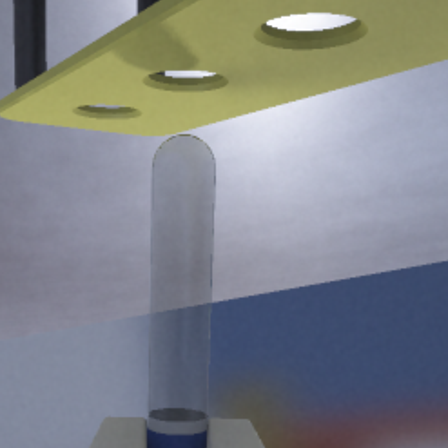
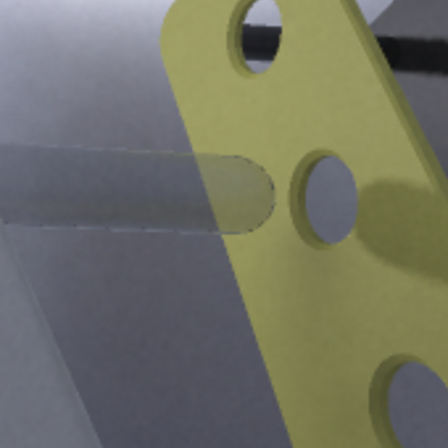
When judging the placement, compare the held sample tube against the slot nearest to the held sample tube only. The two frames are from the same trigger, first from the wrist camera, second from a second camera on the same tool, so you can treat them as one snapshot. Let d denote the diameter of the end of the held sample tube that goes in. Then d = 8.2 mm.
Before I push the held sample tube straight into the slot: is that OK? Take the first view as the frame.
Yes. It's lined up and straight, so slide it straight in.
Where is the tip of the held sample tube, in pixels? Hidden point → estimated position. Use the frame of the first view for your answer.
[184, 135]
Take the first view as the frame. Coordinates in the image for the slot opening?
[185, 81]
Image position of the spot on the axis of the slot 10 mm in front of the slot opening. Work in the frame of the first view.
[183, 165]
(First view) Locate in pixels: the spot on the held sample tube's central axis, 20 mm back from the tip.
[180, 294]
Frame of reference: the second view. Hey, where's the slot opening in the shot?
[321, 199]
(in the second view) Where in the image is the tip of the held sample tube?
[267, 196]
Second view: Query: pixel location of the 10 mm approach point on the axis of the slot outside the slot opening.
[236, 195]
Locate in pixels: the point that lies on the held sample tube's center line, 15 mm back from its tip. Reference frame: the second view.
[136, 190]
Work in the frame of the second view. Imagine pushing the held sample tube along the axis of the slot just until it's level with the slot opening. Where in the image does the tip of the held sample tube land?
[319, 198]
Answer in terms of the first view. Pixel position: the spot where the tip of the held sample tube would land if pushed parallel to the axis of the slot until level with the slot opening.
[186, 82]
